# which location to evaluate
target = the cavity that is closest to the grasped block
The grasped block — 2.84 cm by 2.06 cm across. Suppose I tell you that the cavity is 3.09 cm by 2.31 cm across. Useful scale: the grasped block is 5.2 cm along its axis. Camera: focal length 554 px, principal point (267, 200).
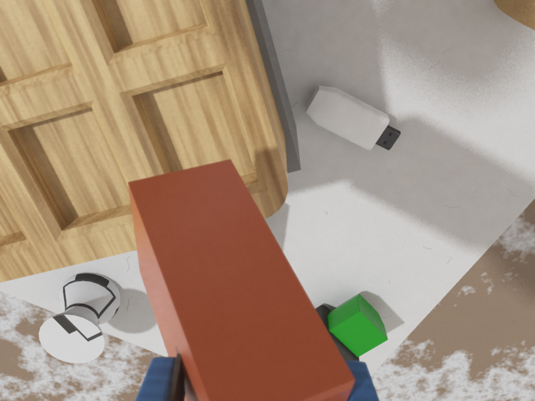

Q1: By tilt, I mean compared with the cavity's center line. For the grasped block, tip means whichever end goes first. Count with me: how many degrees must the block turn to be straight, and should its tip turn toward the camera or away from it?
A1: 10 degrees, away from the camera.
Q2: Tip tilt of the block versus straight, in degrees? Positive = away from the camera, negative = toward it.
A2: -10°
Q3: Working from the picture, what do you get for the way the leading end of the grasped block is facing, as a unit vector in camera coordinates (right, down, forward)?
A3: [-0.40, -0.68, 0.61]
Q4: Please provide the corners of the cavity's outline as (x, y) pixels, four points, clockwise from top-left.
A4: (129, 98), (221, 72), (258, 185), (174, 206)
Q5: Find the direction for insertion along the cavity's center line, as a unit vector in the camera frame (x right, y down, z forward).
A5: [0.00, -0.49, 0.87]
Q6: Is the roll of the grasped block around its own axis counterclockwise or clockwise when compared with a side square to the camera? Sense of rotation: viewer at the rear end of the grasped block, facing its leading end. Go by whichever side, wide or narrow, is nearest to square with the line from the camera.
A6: clockwise
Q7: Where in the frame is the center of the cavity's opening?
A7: (196, 143)
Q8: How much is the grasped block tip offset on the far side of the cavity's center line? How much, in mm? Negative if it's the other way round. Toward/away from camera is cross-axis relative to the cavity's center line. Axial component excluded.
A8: 5.3
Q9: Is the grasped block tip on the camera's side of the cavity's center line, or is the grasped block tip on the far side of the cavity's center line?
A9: far side
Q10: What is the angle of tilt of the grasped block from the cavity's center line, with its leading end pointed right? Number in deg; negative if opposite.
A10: -28
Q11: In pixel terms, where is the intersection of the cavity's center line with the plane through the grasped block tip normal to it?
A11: (182, 194)
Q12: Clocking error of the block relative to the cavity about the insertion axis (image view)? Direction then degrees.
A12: CW 17 deg
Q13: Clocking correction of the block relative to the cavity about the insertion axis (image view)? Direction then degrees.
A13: CCW 17 deg
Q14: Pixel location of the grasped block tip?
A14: (181, 216)
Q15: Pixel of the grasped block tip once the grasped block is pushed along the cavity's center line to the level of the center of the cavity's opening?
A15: (196, 163)
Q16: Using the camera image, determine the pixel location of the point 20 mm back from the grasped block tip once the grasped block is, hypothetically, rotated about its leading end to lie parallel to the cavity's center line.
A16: (166, 273)
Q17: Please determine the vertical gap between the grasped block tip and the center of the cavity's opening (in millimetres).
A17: 26.3
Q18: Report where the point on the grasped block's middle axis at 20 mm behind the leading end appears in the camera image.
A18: (213, 289)
